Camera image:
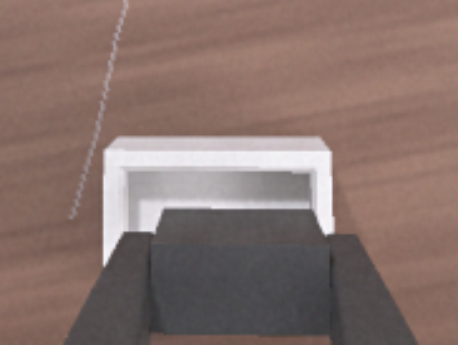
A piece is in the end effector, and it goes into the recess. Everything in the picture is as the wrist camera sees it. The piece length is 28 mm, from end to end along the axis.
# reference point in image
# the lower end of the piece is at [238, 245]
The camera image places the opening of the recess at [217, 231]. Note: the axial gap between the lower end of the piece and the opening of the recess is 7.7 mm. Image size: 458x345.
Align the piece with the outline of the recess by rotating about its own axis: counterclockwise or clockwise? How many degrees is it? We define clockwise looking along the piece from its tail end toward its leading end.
0°
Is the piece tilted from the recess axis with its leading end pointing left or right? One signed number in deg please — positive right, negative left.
0
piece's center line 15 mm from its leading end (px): [239, 267]
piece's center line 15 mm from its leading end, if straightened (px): [238, 268]
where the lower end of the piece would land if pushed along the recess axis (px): [238, 235]
